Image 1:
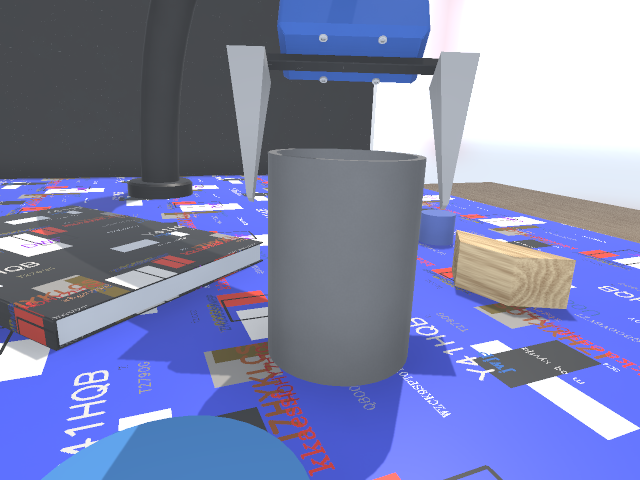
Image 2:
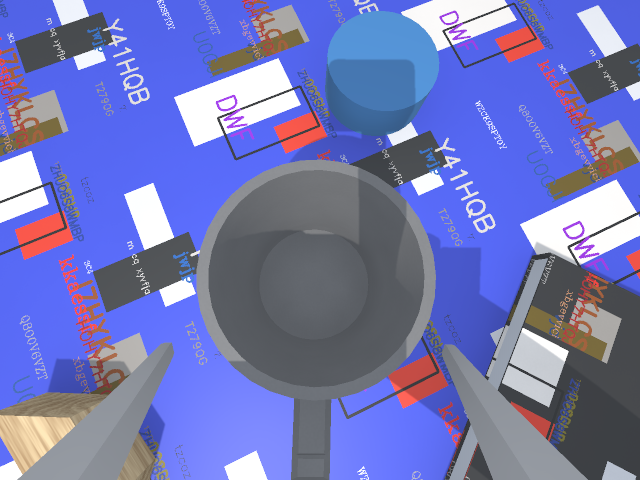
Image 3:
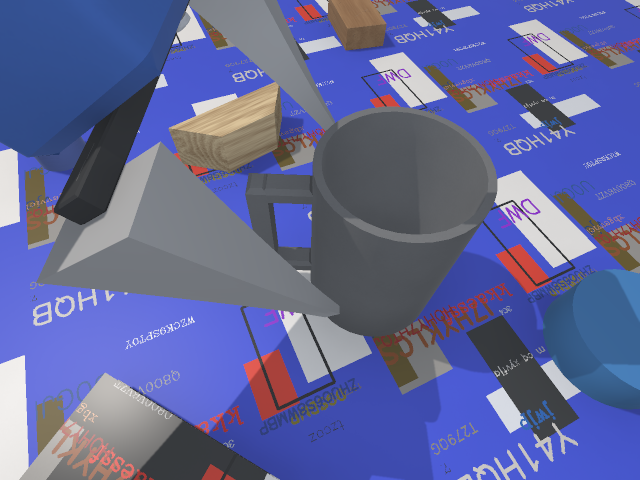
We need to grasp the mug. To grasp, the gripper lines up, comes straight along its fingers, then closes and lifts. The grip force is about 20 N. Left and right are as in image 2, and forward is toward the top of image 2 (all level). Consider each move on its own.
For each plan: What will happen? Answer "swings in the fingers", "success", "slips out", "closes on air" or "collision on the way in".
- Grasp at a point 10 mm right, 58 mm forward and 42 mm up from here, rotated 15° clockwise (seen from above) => closes on air
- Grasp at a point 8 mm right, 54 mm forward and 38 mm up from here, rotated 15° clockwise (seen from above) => closes on air
